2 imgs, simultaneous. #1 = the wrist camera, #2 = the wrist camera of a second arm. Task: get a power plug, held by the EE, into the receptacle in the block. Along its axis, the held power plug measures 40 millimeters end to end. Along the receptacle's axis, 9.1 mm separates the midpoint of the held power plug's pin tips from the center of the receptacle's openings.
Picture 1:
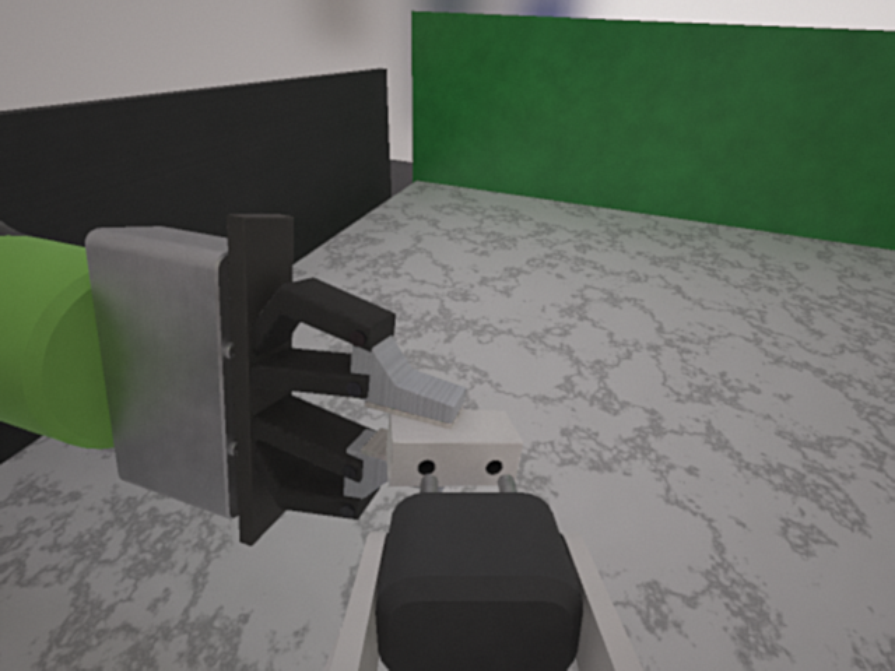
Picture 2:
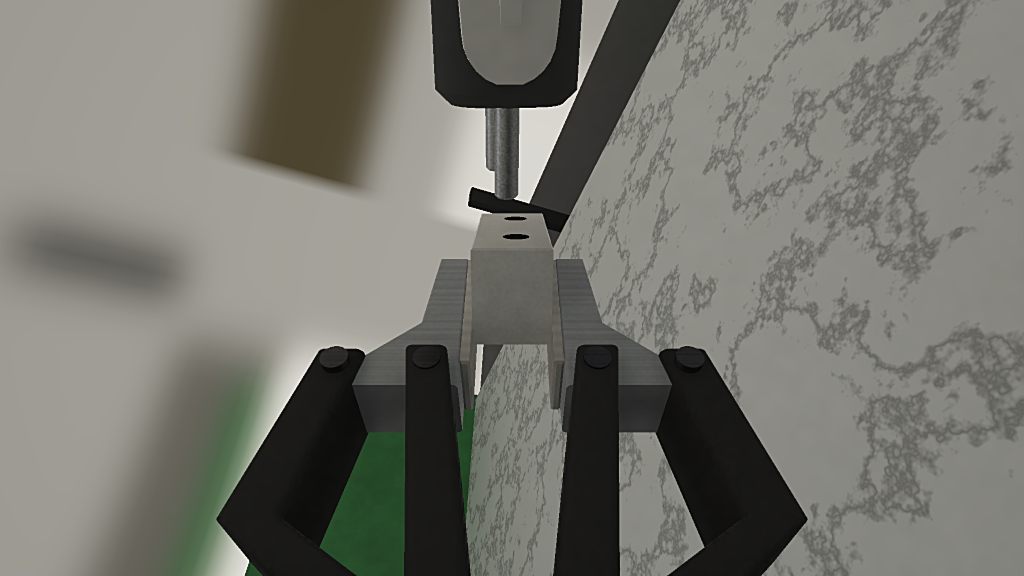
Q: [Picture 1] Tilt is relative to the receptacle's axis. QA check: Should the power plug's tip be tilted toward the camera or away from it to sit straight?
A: The tip should be tilted 3° toward the camera.
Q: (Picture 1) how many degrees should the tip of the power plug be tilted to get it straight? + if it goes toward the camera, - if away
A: +3°
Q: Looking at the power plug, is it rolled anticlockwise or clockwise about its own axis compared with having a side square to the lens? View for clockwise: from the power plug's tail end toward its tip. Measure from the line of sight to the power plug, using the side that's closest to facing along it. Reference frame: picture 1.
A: clockwise
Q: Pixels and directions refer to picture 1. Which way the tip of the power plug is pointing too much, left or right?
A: It points too much to the right.
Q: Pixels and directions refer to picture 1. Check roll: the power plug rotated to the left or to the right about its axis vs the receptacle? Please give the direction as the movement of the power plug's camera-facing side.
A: left
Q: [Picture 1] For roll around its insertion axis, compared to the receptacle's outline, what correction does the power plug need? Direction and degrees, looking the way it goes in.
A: Clockwise 7°
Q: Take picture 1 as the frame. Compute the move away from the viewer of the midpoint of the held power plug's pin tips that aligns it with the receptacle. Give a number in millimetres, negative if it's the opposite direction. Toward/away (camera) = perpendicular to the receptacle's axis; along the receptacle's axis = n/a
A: 3
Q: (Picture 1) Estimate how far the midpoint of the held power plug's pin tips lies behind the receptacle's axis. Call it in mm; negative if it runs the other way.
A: -3
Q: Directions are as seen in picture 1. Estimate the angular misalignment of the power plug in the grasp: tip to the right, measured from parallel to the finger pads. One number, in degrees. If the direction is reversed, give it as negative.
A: 0
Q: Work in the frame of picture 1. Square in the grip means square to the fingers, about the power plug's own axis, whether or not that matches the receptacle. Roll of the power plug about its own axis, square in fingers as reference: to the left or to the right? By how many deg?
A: 0°
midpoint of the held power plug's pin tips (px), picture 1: [467, 480]
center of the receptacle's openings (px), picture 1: [461, 467]
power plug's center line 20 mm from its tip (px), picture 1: [472, 544]
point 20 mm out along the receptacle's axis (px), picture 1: [478, 522]
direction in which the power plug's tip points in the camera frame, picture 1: [0.00, -0.32, 0.95]
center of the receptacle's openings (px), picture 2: [515, 226]
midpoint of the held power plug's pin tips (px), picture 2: [500, 182]
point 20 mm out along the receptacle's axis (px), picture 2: [515, 125]
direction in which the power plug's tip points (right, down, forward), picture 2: [-0.01, 0.89, 0.46]
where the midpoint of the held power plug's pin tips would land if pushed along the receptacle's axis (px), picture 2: [501, 227]
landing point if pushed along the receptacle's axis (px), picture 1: [460, 458]
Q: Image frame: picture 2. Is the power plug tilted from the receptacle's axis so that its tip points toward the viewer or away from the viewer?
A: away
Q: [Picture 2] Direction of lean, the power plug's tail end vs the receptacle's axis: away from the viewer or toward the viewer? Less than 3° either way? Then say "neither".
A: toward
